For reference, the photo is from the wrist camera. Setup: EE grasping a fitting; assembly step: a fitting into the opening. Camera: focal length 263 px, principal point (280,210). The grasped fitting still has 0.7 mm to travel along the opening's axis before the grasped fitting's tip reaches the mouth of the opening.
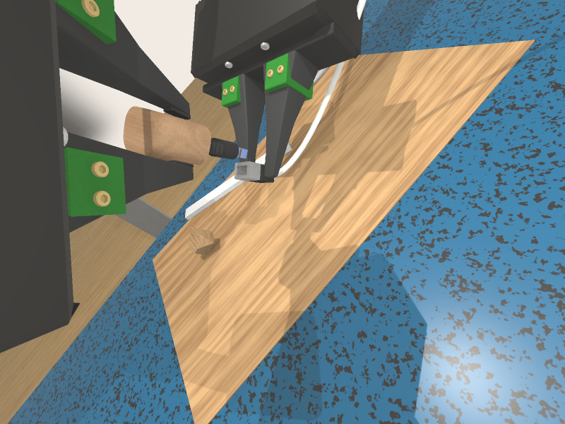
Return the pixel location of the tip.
(241,152)

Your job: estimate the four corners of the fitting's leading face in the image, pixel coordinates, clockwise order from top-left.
(237,147), (247,150), (246,158), (236,155)

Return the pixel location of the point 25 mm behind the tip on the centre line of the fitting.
(210,146)

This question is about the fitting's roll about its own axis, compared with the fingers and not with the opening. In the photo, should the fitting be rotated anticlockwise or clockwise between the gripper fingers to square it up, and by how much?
It should be rotated 20° anticlockwise between the fingers.

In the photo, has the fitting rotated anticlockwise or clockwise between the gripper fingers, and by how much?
It has rotated 20° clockwise between the fingers.

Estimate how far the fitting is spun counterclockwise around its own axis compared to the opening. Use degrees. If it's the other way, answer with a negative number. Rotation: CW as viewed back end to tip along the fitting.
-16

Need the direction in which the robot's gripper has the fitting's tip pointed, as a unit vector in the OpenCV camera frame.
[0.57, -0.04, 0.82]

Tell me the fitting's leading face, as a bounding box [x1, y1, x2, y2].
[236, 147, 247, 158]

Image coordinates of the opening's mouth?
(241,170)

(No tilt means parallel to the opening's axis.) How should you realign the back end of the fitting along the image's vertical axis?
Tilt it up

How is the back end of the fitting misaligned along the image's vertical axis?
Tilted down

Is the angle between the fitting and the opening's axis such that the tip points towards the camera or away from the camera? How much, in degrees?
7° away

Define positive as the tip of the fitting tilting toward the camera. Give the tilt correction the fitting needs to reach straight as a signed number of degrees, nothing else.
7

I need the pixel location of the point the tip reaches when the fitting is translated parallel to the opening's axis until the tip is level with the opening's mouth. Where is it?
(242,153)

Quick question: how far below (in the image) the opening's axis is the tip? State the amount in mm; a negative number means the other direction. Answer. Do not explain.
-10.7

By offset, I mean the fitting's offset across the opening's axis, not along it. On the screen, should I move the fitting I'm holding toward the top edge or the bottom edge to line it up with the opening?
bottom

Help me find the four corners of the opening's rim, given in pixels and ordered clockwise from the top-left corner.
(237,166), (247,165), (246,174), (236,175)
